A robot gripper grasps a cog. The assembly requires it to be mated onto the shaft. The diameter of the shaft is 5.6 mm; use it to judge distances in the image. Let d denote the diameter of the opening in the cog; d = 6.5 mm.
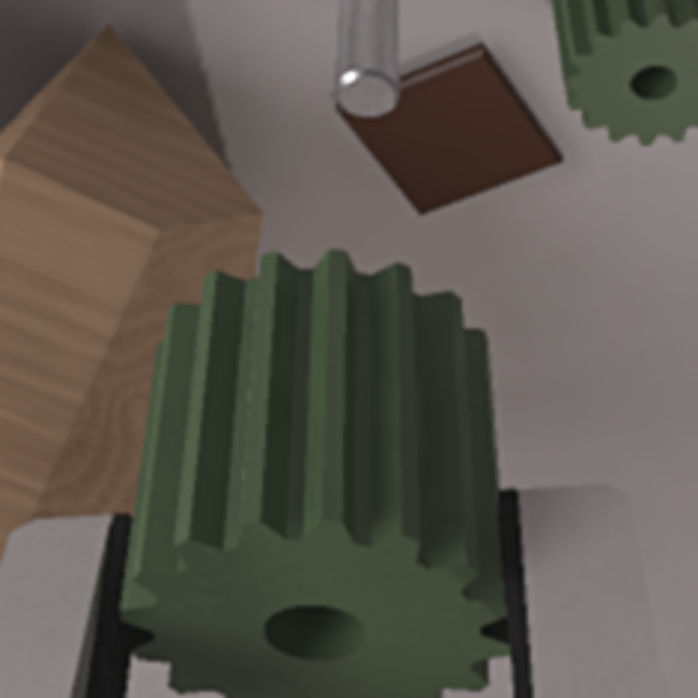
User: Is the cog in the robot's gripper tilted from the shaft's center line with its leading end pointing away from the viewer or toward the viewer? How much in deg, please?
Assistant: 0.0°

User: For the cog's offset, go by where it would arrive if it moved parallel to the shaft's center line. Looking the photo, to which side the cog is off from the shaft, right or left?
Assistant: Left

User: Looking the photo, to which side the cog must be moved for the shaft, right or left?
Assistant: Right
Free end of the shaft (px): (367, 96)
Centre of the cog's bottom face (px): (323, 362)
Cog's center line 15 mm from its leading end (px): (317, 552)
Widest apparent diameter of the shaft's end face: 54 px
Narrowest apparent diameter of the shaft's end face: 40 px
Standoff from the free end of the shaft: 0.0281 m
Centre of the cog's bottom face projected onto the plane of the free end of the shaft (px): (331, 97)
